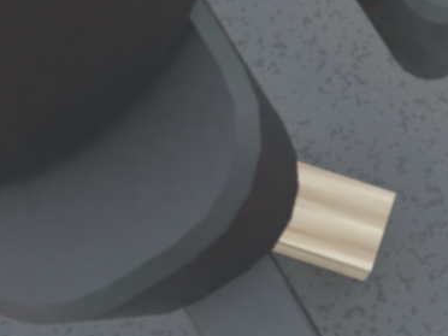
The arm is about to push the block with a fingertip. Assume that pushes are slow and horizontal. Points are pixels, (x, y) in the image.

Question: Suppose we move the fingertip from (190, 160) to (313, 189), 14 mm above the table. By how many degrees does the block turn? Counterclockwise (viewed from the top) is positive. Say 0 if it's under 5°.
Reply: -26
